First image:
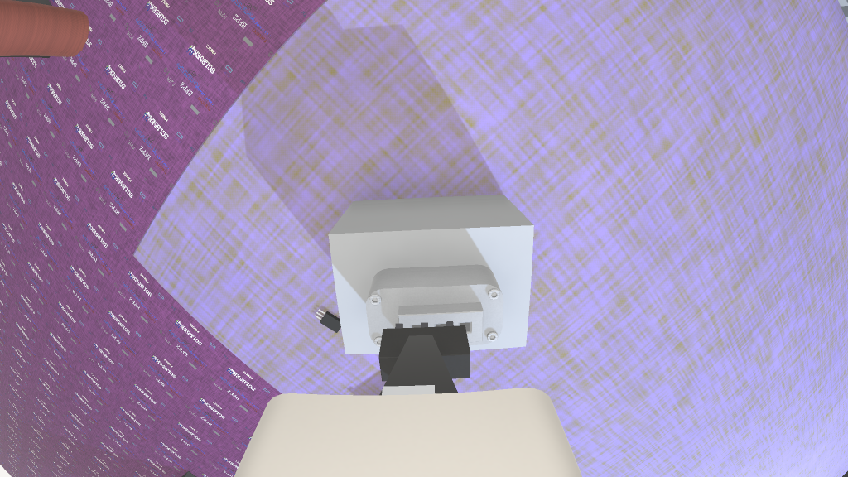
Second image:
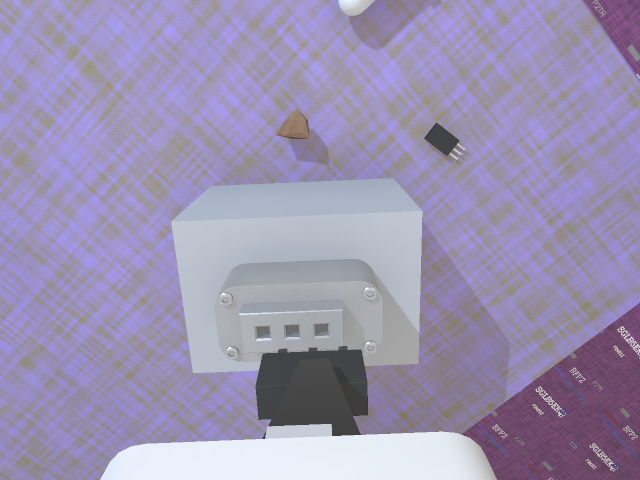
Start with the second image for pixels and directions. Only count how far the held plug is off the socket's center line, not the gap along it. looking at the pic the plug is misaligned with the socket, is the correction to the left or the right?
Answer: to the left

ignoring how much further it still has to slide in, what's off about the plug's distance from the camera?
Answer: it's too far
